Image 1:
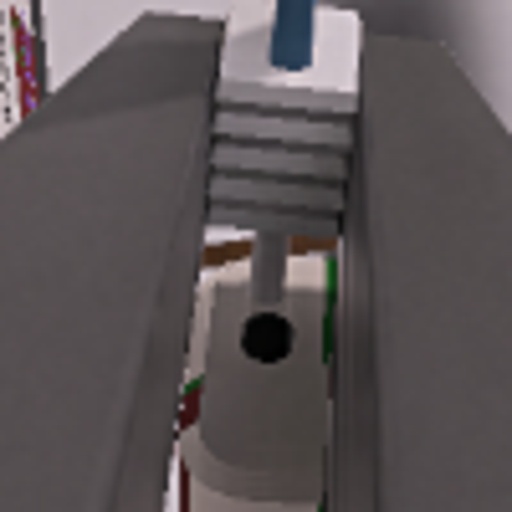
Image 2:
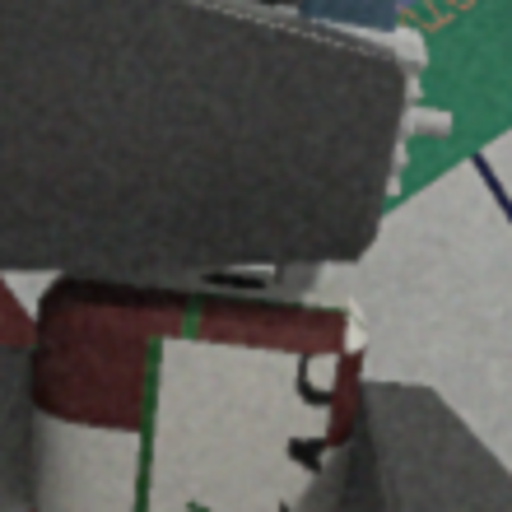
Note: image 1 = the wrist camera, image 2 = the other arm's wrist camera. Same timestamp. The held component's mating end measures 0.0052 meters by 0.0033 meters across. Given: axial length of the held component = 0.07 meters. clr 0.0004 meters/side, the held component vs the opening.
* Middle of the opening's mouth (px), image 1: (267, 337)
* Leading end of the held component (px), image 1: (266, 288)
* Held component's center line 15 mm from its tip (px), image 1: (280, 153)
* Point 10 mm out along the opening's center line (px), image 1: (270, 252)
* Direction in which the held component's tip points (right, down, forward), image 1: [-0.10, 0.85, 0.52]
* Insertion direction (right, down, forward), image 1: [-0.05, 0.82, 0.56]
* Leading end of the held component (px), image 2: (298, 285)
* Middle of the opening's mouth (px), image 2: (233, 280)
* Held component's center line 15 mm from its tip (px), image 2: (325, 136)
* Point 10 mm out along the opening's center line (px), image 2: (244, 180)
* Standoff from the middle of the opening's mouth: 0.0003 m
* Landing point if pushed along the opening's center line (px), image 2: (297, 287)
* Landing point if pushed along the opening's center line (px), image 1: (266, 290)
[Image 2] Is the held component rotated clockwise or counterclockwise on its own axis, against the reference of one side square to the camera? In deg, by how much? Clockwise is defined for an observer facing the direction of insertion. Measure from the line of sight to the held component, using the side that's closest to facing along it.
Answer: Hard to tell from this view: probably between 11° clockwise and 30° counterclockwise. A closer look or another angle would help.
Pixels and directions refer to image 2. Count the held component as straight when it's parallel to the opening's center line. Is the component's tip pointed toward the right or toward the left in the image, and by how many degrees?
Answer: Toward the left, 3°
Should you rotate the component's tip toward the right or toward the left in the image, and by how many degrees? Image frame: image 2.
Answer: Toward the right, 3°
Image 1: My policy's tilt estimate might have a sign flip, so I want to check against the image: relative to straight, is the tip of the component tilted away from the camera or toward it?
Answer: The tip is tilted toward the camera.
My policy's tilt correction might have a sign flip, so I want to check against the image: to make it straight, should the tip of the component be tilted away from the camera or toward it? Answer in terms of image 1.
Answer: The tip should be tilted away from the camera.
